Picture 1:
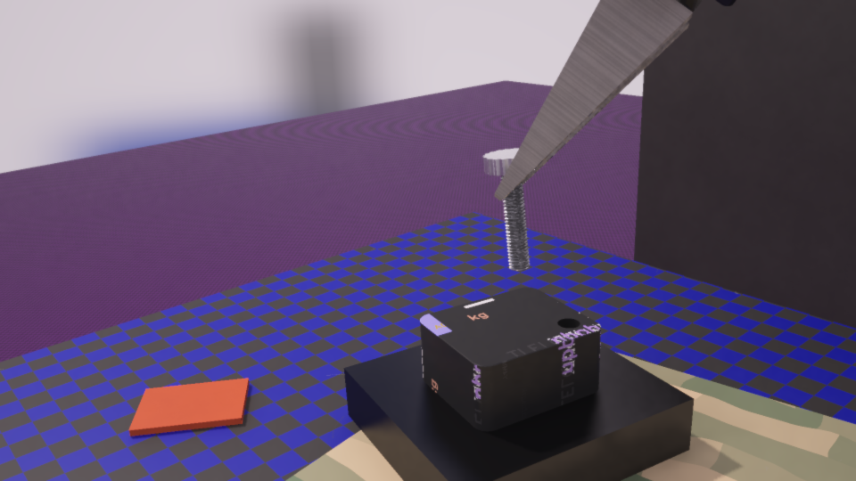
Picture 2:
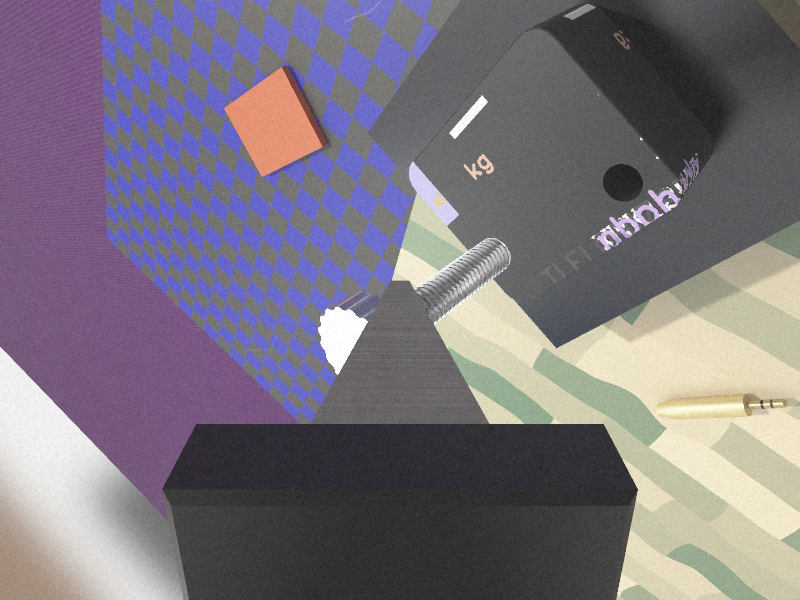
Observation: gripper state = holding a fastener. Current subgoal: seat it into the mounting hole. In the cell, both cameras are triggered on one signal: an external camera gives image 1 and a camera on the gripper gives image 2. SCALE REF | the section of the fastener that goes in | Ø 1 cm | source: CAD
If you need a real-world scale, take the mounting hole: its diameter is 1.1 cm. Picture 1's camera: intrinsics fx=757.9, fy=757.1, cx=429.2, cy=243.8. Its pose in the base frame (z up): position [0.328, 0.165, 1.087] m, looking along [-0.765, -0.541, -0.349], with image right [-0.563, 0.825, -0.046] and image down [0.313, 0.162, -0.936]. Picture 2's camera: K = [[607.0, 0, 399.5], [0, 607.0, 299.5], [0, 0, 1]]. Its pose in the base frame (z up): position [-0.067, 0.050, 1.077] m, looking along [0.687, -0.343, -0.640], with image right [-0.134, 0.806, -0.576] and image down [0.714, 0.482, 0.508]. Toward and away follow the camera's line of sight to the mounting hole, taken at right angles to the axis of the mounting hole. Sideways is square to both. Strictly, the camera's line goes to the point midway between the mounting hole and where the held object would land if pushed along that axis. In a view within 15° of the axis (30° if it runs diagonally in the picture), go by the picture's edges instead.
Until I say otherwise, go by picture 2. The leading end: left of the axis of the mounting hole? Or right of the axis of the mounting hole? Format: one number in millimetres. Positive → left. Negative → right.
11.5
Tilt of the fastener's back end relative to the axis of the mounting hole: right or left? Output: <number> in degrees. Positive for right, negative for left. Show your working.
Leading end at (496, 253)
20 mm back along its center line: (452, 285)
If it were straight, that would be at (458, 289)
The difference has a component of 7.4 px left
At about 3.98 px/mm, that's 7.4 / 3.98 = 1.9 mm
Its back end leans asin(1.9 / 20) = 5° that way, so its leading end points right
So: -5
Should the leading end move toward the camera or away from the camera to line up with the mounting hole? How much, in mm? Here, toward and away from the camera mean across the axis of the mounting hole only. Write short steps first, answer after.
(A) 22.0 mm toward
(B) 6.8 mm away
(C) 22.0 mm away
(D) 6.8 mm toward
Picture 2: leading end at (496, 253), mounting hole at (622, 183)
Picture 1: leading end at (519, 267), mounting hole at (568, 323)
Let g be the gap along the axis, d the offset away from picture 2's camera, and s the offset to the right in picture 2
s ≈ -11.5 mm
In picture 2 it looks 34.0 mm out along the axis: 0.48 g + 0.88 d + 0.06 s = 34.0
In picture 1 it looks 25.3 mm out along the axis: 0.9 g - 0.32 d - 0.31 s = 25.3
Solving: g = 32.0 mm, d = 22.0 mm
So: A
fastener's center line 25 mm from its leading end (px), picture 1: (515, 216)
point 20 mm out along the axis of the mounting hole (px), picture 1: (569, 286)
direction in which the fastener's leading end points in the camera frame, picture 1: [0.12, 0.95, 0.29]
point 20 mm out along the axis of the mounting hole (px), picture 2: (595, 213)
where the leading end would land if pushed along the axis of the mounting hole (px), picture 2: (546, 205)
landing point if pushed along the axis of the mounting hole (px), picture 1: (519, 328)
